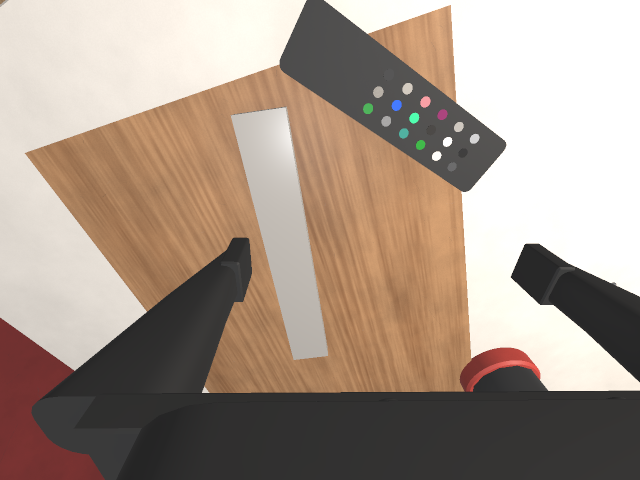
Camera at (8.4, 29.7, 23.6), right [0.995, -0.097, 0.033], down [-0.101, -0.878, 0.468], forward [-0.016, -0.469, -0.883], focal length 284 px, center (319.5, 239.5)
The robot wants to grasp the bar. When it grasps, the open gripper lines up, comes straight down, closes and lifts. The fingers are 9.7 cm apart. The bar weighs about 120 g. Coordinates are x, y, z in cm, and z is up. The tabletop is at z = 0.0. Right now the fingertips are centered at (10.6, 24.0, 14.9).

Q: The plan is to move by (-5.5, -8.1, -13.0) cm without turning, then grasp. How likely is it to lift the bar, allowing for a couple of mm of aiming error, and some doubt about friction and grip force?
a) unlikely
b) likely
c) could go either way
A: a

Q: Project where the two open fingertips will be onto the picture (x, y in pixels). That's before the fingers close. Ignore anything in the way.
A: (235, 264) and (343, 265)

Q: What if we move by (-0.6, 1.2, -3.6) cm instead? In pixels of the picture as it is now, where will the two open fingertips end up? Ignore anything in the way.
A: (246, 192) and (459, 198)

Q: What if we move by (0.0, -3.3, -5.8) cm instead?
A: (280, 252) and (442, 255)

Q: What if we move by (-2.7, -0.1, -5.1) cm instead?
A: (218, 211) and (403, 215)

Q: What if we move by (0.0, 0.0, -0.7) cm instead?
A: (254, 246) and (504, 251)
